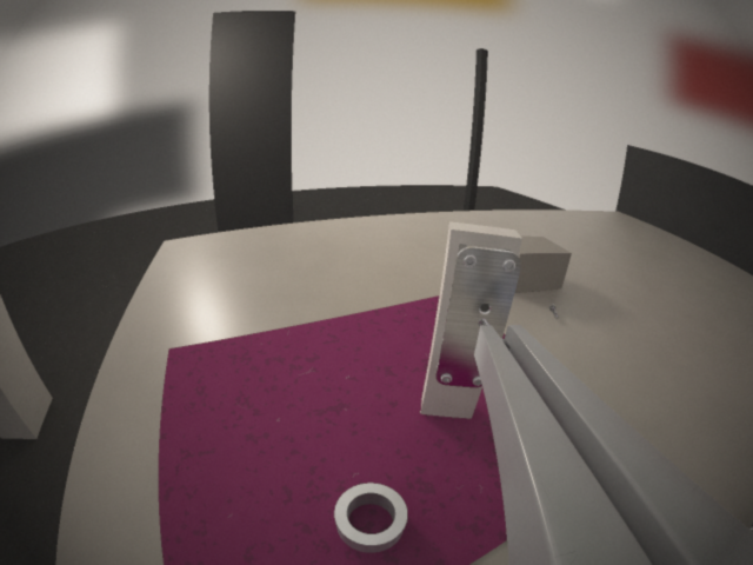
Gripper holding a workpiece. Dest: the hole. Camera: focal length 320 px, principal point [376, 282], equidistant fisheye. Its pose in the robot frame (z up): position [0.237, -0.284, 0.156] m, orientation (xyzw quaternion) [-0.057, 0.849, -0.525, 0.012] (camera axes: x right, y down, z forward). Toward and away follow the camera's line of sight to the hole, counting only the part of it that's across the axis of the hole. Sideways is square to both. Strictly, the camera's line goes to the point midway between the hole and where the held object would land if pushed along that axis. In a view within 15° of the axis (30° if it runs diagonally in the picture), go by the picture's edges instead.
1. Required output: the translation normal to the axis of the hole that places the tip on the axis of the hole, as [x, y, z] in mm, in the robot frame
[-1.2, 0.1, 3.8]
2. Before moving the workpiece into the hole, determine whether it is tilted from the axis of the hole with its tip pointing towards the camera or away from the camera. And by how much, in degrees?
Unclear from this view: somewhere between 40° towards and 16° away. A closer look or another angle would help.
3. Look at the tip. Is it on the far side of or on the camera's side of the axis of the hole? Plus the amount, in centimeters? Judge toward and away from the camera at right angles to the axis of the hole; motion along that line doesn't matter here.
Far side, 0.30 cm
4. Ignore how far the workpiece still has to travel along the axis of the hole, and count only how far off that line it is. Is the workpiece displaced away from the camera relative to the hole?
Yes
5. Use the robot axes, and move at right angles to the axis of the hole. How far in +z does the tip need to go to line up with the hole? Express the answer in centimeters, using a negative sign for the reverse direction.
0.38
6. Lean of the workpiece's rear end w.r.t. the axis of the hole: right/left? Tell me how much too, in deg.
Unclear from this view: probably between 5° left and 52° right. I'd look again from closer, or from another side.
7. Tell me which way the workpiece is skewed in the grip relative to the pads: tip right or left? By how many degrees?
Can't tell exactly from this view: probably between 52° left and 16° right. A closer look or another angle would help.
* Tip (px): [482, 322]
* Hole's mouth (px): [485, 308]
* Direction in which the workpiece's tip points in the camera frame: [-0.03, -0.37, 0.93]
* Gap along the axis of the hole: 0.51 cm
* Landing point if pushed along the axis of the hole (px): [480, 315]
